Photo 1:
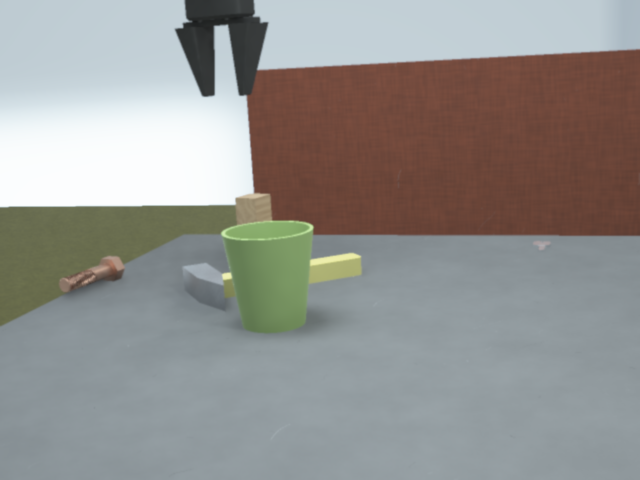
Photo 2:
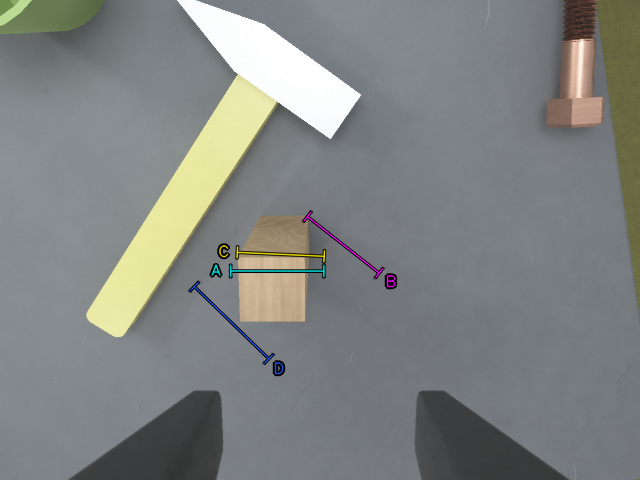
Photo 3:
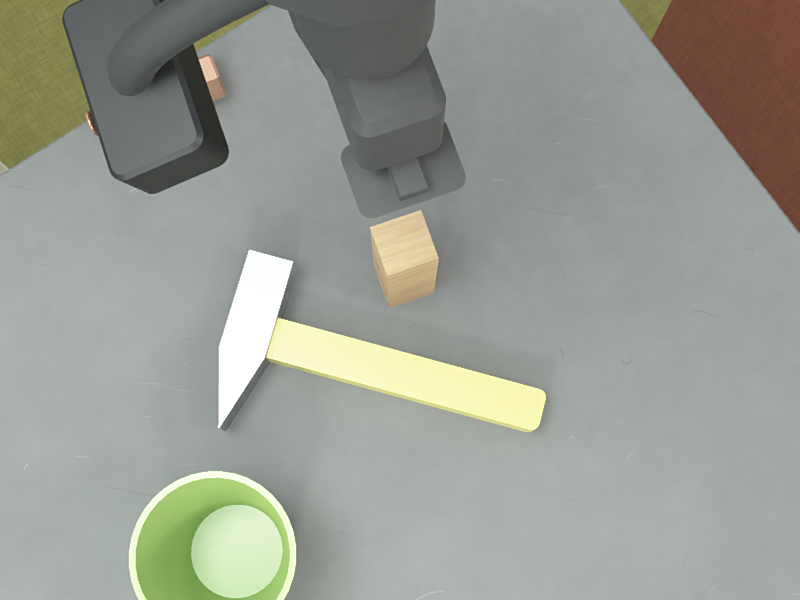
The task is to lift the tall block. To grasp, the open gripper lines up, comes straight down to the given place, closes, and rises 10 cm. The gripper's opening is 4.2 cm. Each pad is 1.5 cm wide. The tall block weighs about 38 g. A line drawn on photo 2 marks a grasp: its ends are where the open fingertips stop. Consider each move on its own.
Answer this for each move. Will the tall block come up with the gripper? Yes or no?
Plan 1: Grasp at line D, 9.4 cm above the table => No
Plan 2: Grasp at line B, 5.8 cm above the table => No
